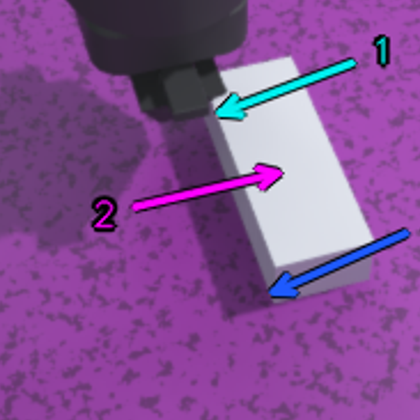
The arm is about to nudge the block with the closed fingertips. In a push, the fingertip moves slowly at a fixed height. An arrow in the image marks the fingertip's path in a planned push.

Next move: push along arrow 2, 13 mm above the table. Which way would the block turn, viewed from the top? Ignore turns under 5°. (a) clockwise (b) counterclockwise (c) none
c
